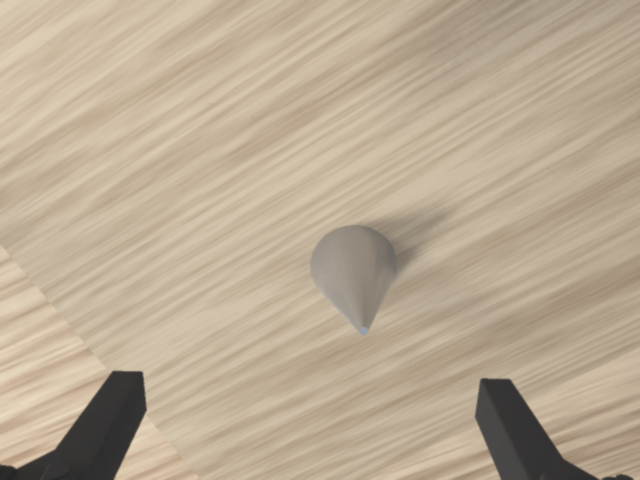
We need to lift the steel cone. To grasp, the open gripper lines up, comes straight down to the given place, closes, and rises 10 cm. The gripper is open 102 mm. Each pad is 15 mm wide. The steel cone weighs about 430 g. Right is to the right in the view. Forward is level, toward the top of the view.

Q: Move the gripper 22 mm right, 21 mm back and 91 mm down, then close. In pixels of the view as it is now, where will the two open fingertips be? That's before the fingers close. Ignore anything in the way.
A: (254, 313) and (467, 318)

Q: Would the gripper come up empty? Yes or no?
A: No
